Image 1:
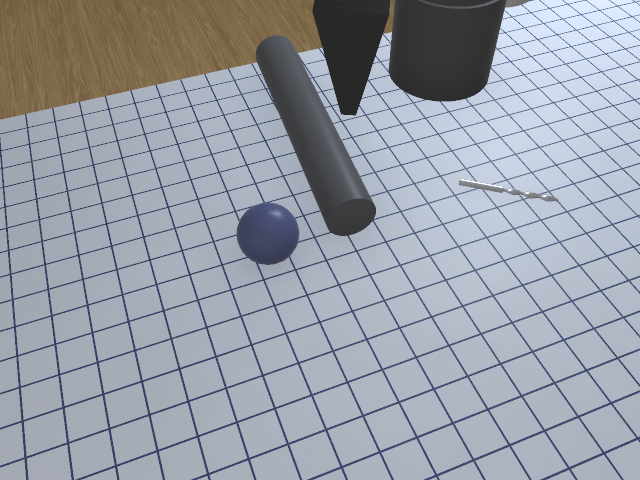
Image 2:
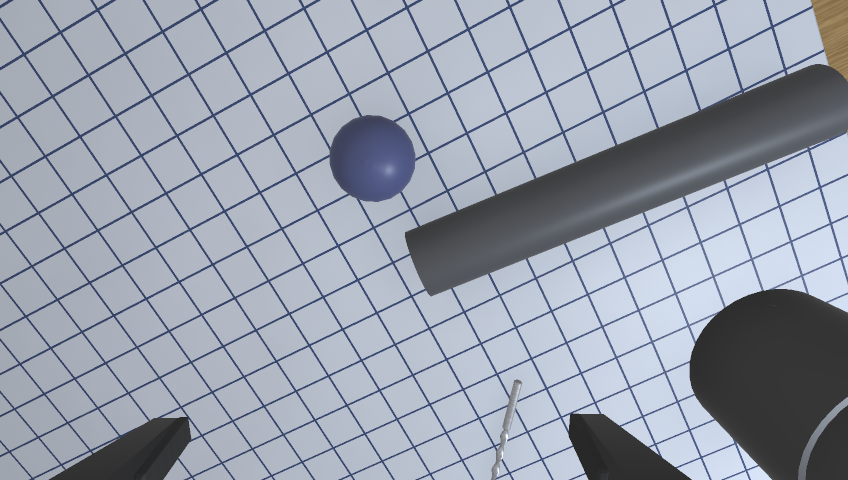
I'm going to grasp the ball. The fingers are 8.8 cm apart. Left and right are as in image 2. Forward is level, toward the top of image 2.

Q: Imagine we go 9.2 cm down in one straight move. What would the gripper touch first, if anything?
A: Nothing
